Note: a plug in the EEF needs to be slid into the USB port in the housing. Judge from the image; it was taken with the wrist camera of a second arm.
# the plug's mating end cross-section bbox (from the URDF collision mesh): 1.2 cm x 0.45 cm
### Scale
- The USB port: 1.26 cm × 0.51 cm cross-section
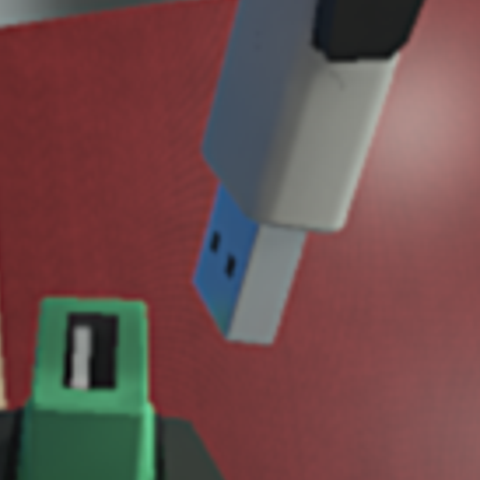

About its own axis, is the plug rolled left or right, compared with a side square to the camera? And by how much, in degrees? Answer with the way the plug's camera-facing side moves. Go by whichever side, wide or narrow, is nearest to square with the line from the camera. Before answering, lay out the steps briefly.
Across its leading end, its midline runs from (206, 310) to (253, 315)
Square to the camera, that would run from (206, 306) to (254, 319)
So it's rolled about 22° right
Final answer: 22° right
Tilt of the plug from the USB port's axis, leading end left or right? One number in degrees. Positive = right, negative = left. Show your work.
Leading end at (230, 313)
20 mm back along its center line: (291, 102)
If it were straight, that would be at (256, 111)
The difference has a component of 37.4 px right
At about 12.26 px/mm, that's 37.4 / 12.26 = 3.1 mm
Its tail end leans asin(3.1 / 20) = 9° that way, so its leading end points left
Final answer: -9
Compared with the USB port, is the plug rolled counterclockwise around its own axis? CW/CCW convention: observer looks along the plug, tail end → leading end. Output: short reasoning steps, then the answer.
Across its leading end, its midline runs from (206, 310) to (253, 315)
Matched to the USB port, that would run from (206, 308) to (254, 317)
So it's rolled about 10° counterclockwise
Final answer: Yes
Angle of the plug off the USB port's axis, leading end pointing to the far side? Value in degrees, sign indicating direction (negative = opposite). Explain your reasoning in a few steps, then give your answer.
If it were straight, the plug would be seen about 56° from end-on
It's seen about 67° from end-on
Its tail end leans 67 - 56 = 11° to the far side, so its leading end points to the near side
Final answer: -11
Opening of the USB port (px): (91, 349)
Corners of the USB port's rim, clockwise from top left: (67, 311), (118, 313), (117, 391), (61, 388)
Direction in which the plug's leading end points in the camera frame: [-0.16, 0.86, 0.48]
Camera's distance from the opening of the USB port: 11.7 cm
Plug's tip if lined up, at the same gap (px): (93, 307)
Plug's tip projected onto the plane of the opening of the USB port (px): (224, 355)
